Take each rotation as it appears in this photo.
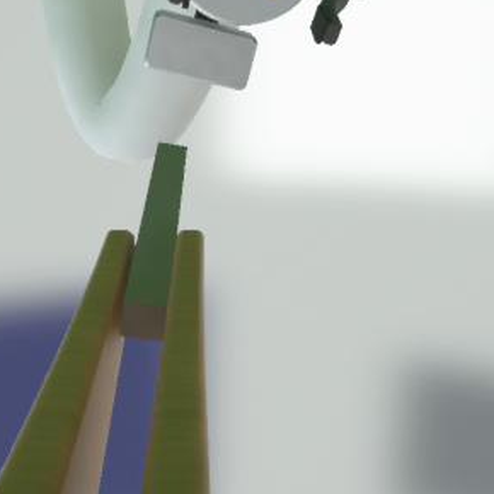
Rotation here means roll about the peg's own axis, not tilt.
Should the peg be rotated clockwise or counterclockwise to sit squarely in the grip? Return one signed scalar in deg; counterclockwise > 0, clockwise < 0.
10

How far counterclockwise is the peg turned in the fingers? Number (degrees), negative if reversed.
-10
